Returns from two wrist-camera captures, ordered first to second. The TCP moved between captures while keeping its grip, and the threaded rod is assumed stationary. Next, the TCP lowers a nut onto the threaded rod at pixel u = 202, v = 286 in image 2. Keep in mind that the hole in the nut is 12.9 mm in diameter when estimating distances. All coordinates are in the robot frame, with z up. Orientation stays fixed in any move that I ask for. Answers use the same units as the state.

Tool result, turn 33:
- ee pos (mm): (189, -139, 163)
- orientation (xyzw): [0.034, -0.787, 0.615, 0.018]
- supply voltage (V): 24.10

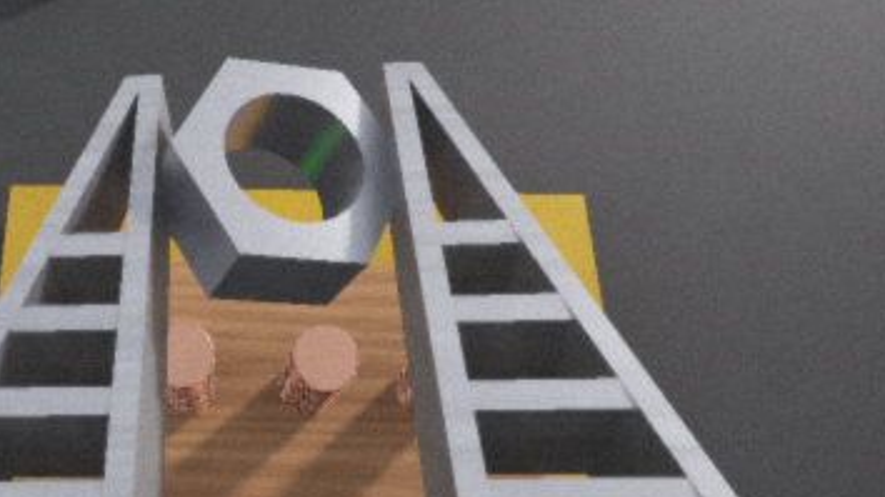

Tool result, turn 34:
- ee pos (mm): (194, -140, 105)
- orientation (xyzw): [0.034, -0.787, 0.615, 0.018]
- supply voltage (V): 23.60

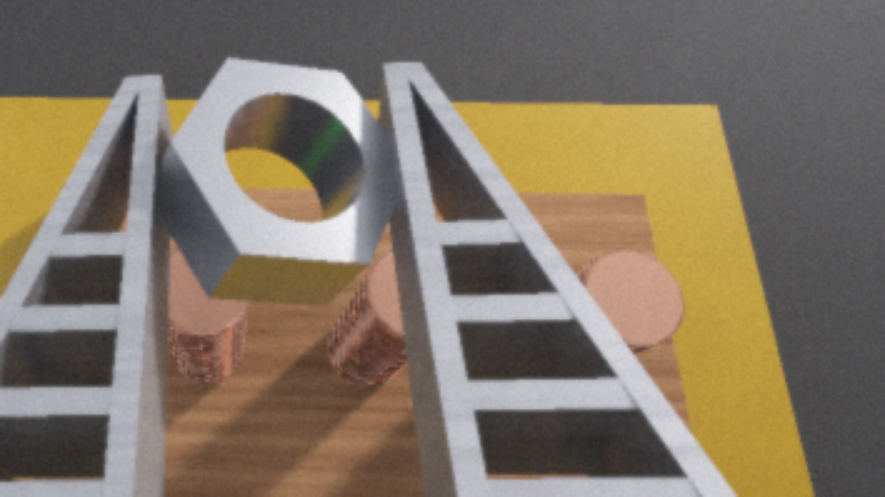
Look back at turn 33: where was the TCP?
(189, -139, 163)
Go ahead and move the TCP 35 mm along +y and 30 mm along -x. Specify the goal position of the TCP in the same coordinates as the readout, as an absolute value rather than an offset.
(164, -105, 105)
